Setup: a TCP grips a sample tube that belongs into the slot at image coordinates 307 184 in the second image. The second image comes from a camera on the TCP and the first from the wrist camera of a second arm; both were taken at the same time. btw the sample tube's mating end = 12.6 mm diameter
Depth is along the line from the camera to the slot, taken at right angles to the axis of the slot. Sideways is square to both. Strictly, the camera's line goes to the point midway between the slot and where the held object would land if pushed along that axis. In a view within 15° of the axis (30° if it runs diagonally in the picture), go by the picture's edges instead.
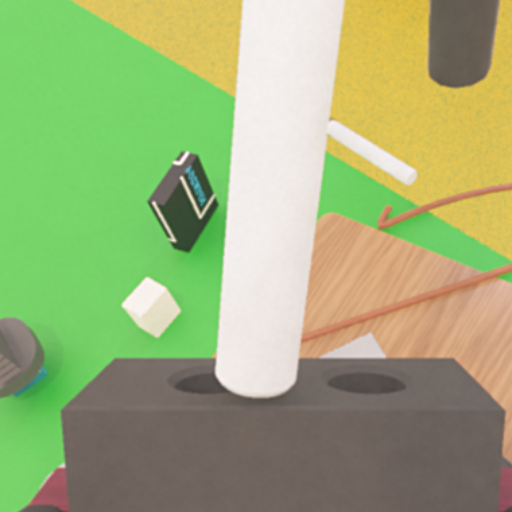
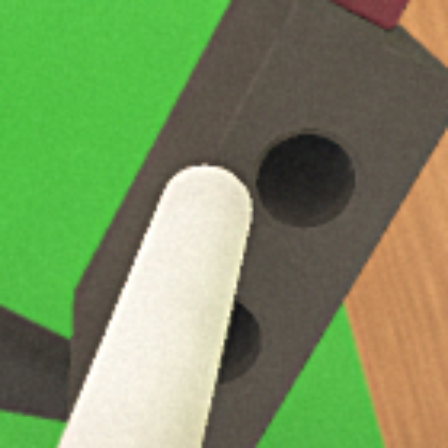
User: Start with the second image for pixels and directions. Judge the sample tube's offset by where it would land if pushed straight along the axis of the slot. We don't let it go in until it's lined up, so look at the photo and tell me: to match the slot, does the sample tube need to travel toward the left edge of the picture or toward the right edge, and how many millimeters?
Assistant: Toward the right edge, 14.2 mm
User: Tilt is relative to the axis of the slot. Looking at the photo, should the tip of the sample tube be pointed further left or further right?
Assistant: It should be pointed further left.
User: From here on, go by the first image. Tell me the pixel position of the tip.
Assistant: (255, 379)
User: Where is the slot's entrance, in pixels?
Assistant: (213, 378)
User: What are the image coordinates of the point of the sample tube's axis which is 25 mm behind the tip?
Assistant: (271, 224)
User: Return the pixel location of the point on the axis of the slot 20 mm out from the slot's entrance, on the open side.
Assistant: (210, 268)
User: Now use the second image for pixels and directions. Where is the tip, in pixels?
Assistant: (207, 206)
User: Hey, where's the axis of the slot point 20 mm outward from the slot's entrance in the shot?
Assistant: (330, 232)
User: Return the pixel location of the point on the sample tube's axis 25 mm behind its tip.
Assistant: (184, 277)
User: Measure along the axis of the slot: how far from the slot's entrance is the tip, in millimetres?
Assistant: 3.9 mm
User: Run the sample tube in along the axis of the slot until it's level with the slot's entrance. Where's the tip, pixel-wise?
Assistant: (204, 197)
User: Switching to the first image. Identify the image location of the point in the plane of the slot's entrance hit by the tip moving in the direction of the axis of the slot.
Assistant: (255, 402)
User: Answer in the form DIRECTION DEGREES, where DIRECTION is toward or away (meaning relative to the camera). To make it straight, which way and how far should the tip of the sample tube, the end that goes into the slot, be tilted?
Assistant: toward 9.3
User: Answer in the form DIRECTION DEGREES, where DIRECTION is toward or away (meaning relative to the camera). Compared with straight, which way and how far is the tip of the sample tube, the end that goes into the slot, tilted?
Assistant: away 9.3
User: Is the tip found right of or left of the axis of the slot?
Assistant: Right
